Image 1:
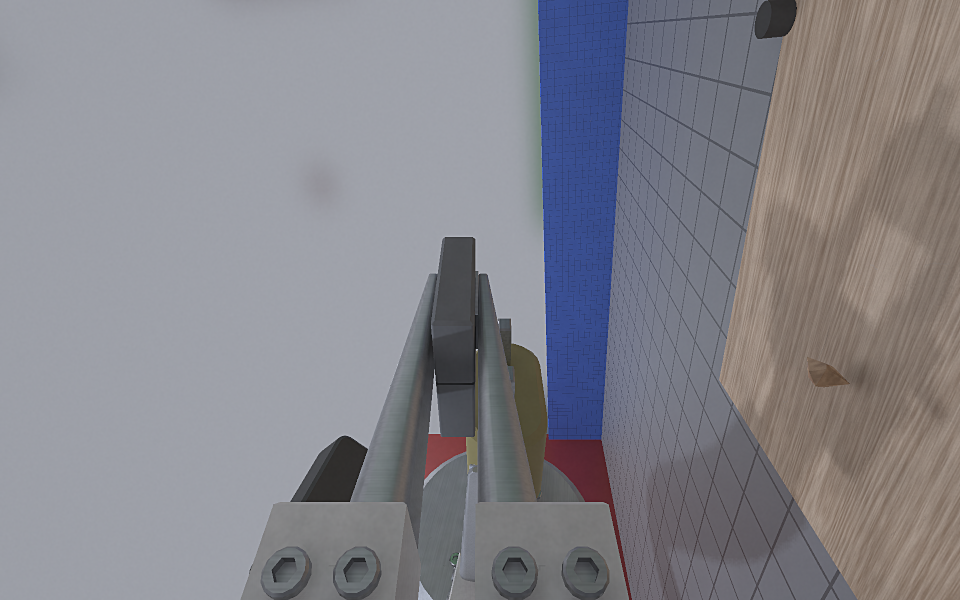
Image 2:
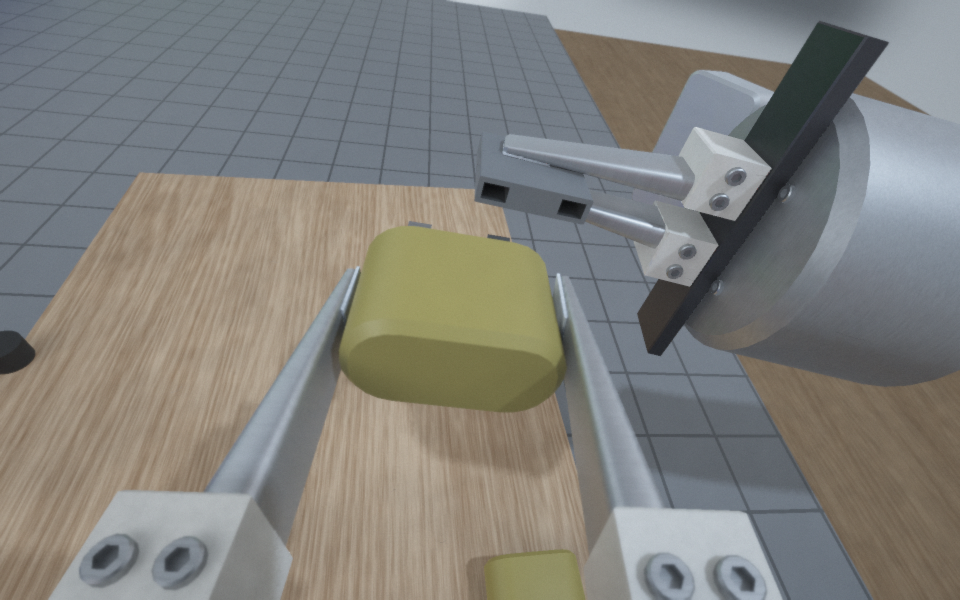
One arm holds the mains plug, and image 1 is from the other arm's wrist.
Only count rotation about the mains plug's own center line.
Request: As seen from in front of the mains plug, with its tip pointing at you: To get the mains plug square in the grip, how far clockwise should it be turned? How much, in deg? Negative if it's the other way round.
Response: 10
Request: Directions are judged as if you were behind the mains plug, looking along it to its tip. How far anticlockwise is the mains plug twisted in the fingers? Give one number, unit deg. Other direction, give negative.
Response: -10
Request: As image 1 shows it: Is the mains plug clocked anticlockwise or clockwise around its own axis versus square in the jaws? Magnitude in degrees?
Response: Anticlockwise, 10°
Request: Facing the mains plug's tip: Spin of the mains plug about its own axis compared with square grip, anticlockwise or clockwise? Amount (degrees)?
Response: Anticlockwise, 10°
